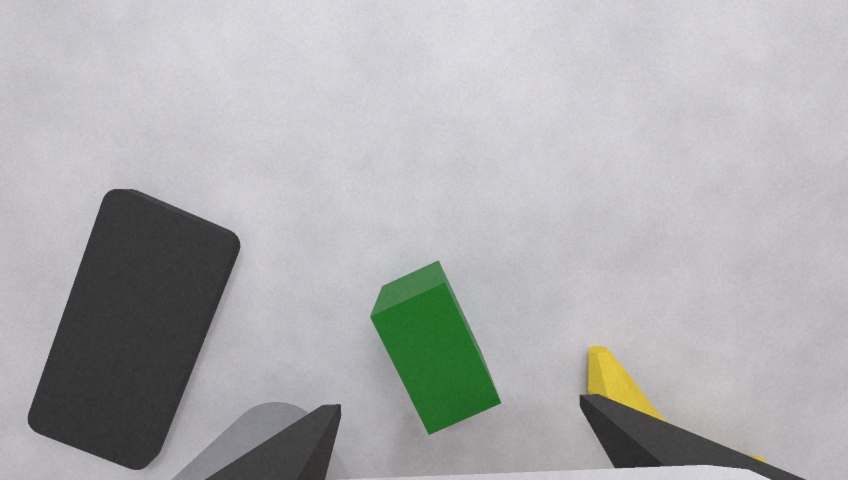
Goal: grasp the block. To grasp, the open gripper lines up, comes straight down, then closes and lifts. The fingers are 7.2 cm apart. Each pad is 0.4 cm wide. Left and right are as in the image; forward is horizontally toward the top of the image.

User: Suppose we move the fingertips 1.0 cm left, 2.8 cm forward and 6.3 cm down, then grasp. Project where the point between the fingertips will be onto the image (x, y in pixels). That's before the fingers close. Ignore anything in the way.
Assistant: [425, 271]

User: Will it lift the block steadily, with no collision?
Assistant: No.
